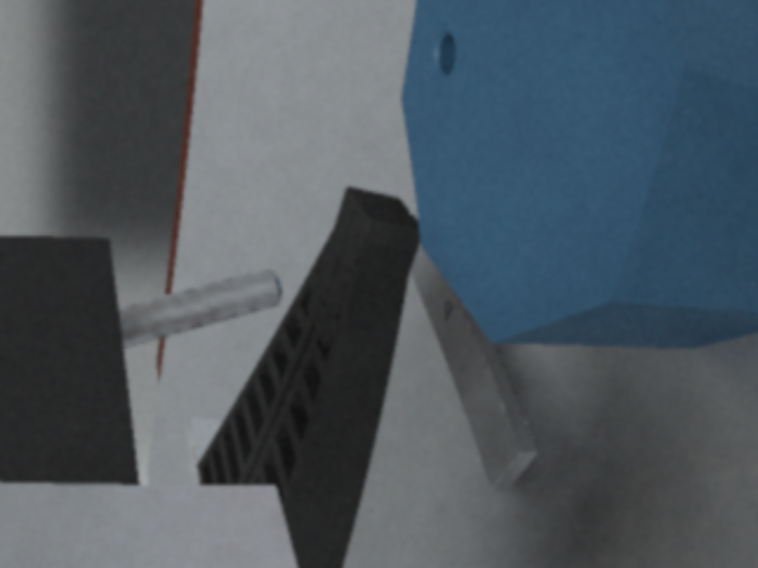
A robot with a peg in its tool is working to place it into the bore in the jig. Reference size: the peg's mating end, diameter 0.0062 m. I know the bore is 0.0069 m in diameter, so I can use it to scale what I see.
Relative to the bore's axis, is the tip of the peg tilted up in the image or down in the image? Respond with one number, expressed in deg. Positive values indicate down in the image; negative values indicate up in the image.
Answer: -16.0
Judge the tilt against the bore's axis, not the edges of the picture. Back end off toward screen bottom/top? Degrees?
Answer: Toward screen bottom, 16.0°
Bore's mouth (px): (444, 54)
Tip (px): (278, 285)
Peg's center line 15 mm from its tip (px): (187, 310)
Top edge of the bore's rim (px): (444, 33)
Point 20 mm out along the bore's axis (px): (334, 40)
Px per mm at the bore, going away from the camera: 2.8
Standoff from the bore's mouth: 29.4 mm
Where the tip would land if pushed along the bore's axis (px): (442, 290)
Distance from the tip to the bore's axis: 39.5 mm
